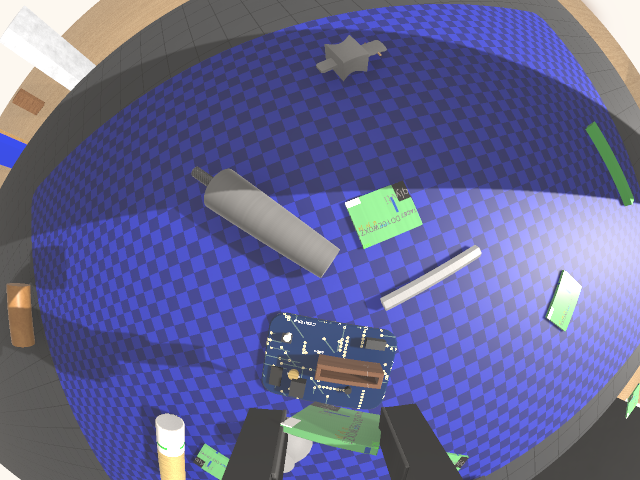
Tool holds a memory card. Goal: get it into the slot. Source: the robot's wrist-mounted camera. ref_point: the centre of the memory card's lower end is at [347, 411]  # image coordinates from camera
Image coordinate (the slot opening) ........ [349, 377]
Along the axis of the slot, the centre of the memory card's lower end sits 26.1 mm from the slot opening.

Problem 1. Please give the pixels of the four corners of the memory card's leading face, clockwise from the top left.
[315, 401], [382, 415], [381, 420], [314, 406]

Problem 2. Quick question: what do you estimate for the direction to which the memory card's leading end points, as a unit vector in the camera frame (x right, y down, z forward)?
[0.27, 0.38, 0.88]

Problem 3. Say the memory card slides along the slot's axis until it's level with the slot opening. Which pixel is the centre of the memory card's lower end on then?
[346, 381]

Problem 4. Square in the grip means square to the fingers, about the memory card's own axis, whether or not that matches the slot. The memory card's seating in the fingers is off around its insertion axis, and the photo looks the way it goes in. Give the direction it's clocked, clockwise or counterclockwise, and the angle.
clockwise, 12°

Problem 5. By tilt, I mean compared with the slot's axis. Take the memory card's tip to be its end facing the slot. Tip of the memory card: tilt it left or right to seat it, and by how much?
Left by 9°

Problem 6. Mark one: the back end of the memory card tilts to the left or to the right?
left

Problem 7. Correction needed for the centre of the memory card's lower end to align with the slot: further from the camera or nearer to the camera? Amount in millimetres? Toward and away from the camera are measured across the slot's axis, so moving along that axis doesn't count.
nearer, 2 mm

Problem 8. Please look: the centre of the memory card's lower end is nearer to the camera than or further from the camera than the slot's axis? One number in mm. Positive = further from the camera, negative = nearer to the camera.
2

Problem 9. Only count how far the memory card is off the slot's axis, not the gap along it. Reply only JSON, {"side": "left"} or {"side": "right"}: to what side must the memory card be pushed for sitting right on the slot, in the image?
{"side": "right"}

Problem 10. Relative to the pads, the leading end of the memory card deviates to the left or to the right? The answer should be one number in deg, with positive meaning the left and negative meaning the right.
-15

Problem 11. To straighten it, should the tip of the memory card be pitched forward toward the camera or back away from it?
The tip should be pitched forward toward the camera.

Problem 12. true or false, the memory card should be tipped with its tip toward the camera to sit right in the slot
true
